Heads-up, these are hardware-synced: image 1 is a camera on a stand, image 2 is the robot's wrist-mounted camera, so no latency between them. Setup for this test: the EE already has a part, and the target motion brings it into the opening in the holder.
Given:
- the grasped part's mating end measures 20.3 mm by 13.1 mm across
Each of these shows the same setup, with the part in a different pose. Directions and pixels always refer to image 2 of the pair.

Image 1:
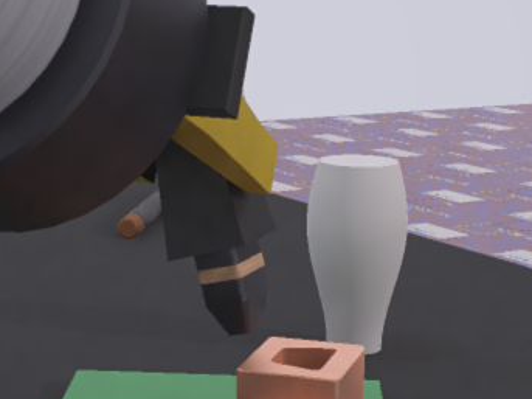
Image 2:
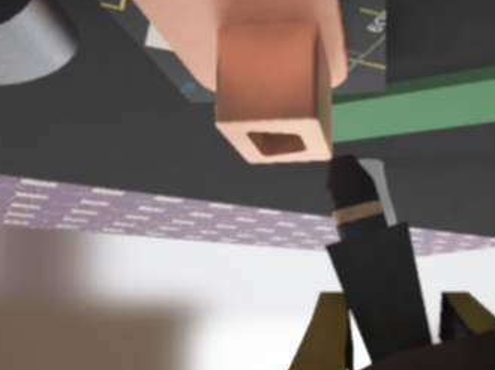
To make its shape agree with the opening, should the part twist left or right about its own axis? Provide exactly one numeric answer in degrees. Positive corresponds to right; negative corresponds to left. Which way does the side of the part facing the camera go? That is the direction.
-3
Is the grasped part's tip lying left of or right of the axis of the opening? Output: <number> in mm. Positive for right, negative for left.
17
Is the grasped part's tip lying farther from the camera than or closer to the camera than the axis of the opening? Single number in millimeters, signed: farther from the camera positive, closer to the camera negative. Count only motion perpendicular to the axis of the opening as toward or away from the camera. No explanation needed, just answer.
2
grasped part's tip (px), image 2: [341, 160]

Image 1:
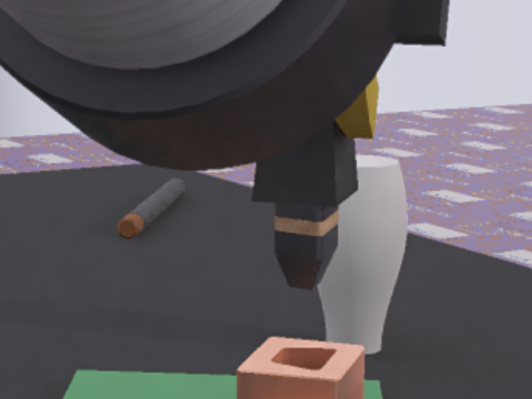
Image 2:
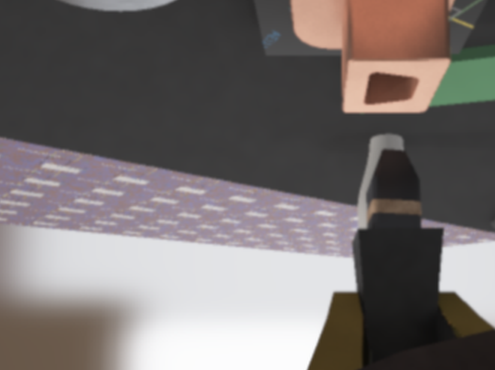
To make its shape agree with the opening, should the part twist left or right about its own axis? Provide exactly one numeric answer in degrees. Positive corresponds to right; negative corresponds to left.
0
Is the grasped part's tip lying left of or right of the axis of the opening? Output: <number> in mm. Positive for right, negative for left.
0
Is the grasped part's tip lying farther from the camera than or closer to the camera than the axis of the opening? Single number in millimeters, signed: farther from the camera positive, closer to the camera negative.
0
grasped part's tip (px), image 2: [392, 154]

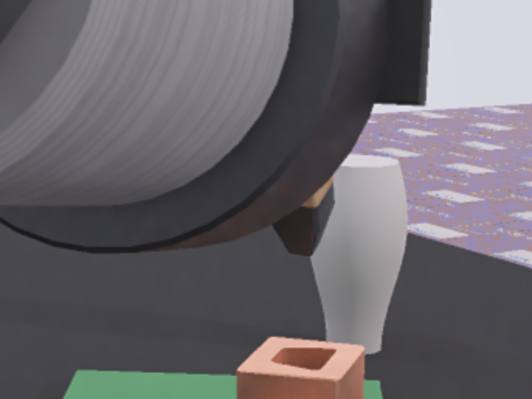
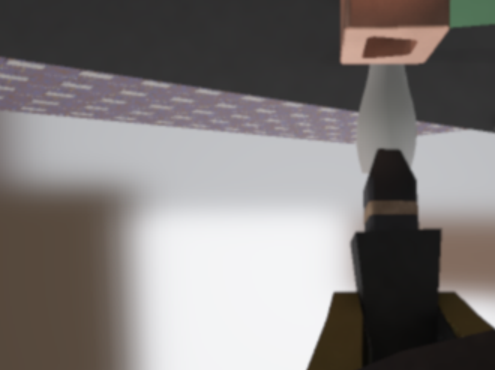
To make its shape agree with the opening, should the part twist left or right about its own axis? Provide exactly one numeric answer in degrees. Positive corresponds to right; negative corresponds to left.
0
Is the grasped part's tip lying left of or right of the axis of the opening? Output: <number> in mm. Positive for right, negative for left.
0
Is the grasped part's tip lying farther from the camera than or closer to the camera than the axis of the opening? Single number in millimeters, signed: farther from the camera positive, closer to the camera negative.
-5
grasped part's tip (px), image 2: [387, 153]

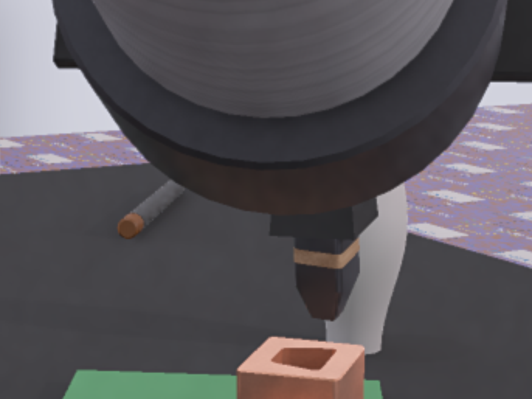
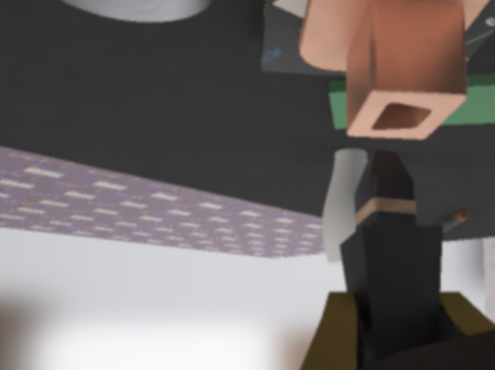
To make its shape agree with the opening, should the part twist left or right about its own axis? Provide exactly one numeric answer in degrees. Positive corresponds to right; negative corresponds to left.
-2
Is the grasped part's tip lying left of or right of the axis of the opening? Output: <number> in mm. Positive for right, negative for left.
-6
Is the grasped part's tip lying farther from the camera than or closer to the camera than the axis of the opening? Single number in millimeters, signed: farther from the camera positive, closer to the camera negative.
-3
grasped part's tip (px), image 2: [382, 156]

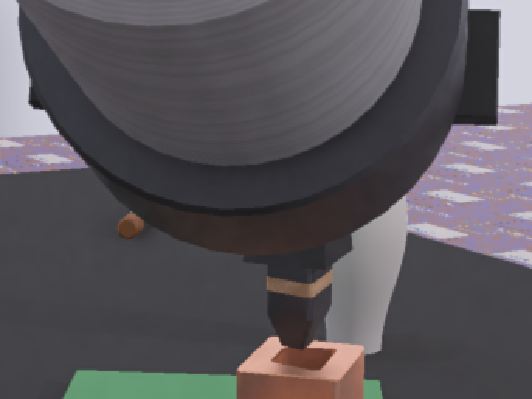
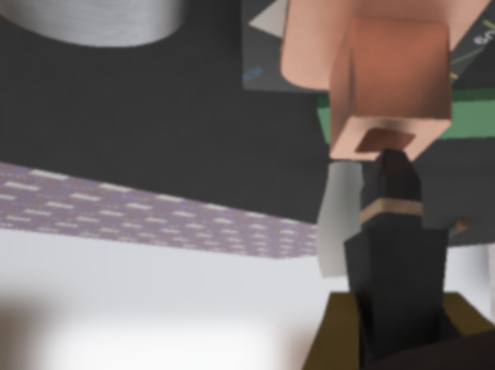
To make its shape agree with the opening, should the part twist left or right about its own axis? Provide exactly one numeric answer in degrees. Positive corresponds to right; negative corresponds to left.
-3
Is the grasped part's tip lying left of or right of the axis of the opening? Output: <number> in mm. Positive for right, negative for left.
1
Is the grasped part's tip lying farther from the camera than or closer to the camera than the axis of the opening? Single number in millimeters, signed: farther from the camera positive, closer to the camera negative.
2
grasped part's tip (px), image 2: [390, 154]

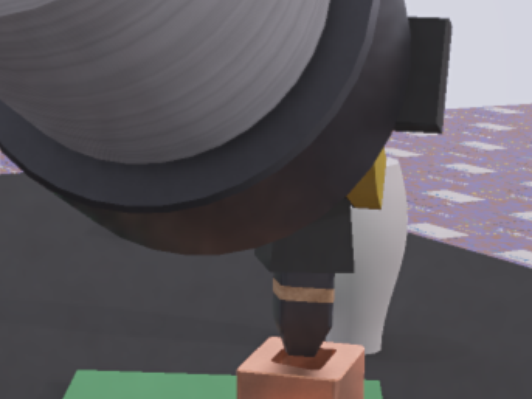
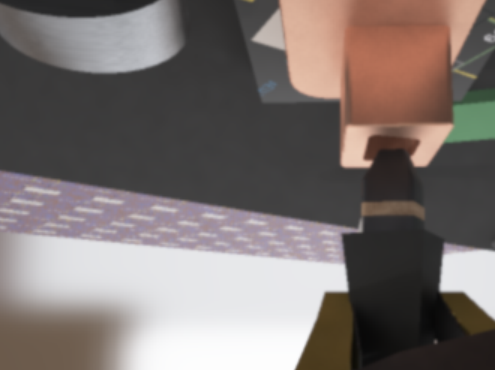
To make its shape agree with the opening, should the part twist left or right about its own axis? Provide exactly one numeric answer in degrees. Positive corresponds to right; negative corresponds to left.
24
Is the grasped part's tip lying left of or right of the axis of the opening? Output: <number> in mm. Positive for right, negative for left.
1
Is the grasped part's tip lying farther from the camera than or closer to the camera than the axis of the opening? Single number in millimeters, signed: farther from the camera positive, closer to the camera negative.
2
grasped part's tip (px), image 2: [395, 152]
